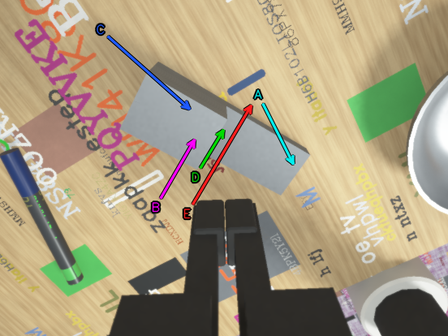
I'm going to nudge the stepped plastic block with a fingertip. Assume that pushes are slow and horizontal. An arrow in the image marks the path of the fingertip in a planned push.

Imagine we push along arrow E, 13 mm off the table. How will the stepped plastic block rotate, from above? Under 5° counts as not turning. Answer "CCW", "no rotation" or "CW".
CCW
